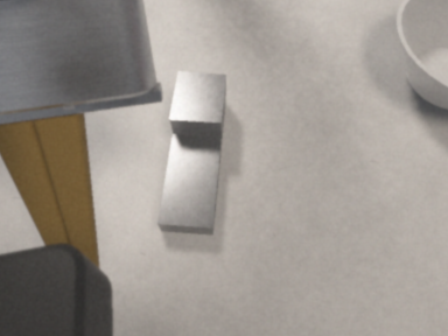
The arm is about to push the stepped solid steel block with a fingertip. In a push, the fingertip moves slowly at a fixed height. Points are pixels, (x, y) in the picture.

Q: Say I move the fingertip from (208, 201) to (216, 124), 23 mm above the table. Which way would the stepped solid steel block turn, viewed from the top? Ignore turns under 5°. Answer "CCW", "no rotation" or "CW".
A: CCW
